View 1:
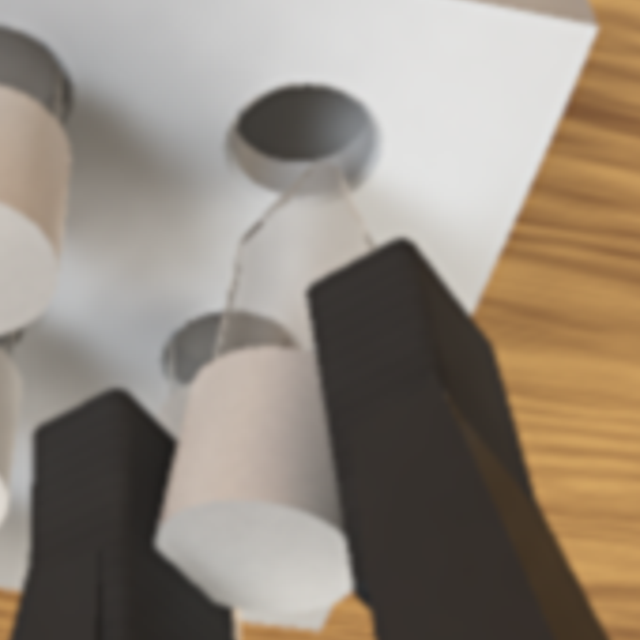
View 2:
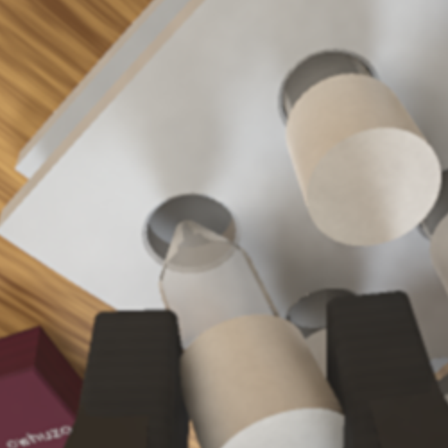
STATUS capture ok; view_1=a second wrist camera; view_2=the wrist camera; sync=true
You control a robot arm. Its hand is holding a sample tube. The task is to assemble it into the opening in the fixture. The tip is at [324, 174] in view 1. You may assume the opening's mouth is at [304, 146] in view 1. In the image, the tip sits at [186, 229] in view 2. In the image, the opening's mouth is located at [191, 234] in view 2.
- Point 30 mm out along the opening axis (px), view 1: [323, 390]
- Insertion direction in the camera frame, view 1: [0.03, -0.58, 0.81]
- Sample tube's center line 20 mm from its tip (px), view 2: [225, 323]
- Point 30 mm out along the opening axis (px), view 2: [205, 386]
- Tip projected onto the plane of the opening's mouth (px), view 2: [186, 221]
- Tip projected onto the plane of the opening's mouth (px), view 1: [322, 160]

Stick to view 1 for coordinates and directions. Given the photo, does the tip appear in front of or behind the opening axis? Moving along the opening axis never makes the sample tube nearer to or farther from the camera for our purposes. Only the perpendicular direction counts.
Behind

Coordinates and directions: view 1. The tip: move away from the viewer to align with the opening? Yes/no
No

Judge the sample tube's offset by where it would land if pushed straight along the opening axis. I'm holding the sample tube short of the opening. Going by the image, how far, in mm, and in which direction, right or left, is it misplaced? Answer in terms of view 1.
2 mm, right

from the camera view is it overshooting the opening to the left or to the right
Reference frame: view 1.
to the right

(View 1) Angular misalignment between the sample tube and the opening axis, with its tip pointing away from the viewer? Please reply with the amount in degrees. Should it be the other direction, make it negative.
-3

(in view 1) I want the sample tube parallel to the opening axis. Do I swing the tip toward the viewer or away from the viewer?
Away

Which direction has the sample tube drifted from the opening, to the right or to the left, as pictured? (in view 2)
It has drifted to the left.

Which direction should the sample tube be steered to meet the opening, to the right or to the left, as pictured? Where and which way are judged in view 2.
It should be steered to the right.
